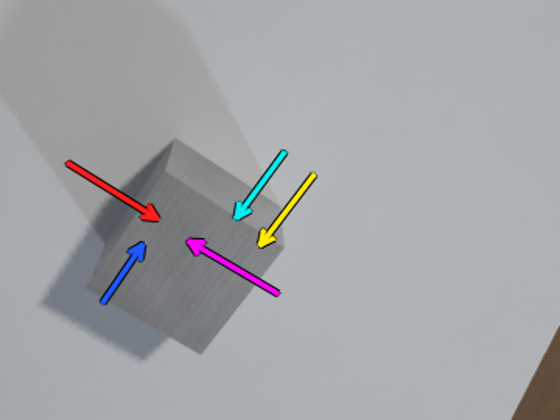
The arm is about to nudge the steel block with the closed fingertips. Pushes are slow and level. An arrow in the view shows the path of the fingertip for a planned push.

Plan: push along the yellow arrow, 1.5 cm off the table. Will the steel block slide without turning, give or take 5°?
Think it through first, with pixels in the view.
The push goes from [313, 175] to [260, 244].
In the view, it goes mostly down.
The center of mass is at [188, 245]. Projected to the push's height, it's at [189, 240].
The push's line passes right of the center of mass.
Pushing down, right of the center of mass, turns it clockwise.
Answer: No.
